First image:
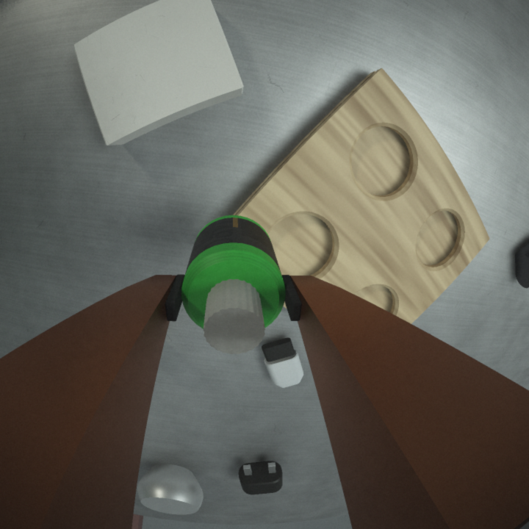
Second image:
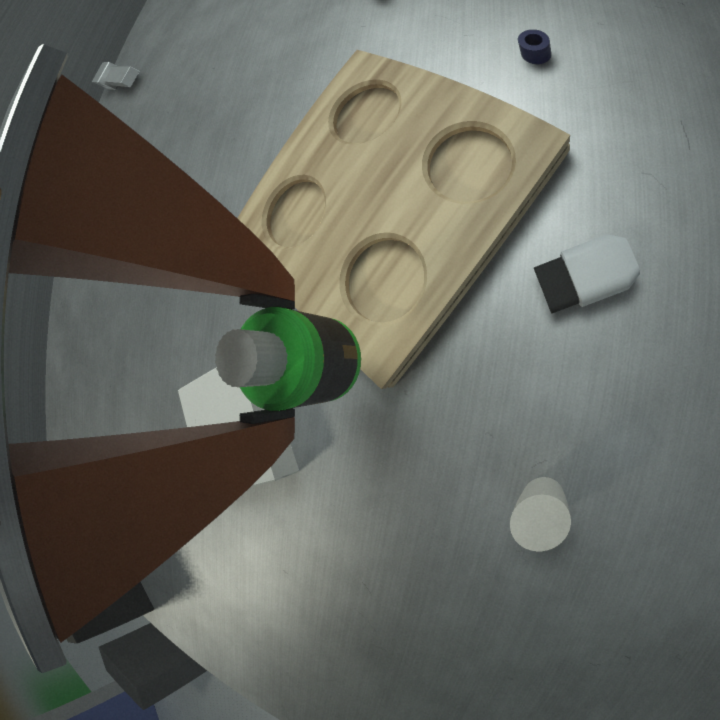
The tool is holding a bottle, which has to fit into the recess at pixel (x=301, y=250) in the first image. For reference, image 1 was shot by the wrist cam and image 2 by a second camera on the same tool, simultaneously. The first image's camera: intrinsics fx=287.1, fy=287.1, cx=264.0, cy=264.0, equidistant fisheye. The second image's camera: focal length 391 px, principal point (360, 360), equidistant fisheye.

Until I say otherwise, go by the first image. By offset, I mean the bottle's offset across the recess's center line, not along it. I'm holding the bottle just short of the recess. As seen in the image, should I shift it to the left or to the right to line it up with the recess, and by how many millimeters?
To the right, 25.9 mm
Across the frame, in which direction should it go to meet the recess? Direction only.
right
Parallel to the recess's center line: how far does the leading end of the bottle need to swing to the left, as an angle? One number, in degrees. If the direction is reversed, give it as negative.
+1
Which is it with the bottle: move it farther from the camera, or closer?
Move it farther from the camera, 19.4 mm.
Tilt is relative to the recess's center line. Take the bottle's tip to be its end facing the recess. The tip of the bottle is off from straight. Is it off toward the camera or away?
toward
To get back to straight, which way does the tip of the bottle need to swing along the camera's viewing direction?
Away from the camera
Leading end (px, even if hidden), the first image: (233, 250)
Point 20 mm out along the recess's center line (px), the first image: (312, 268)
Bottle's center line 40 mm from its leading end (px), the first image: (233, 321)
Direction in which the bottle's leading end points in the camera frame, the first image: [-0.10, -0.46, 0.88]
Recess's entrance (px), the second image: (381, 278)
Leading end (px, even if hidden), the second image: (325, 359)
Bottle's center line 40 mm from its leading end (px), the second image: (246, 358)
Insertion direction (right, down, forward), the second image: [0.46, 0.00, 0.89]
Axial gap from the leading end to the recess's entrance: 24.6 mm
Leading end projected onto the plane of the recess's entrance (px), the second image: (359, 359)
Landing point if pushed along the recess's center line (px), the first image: (233, 230)
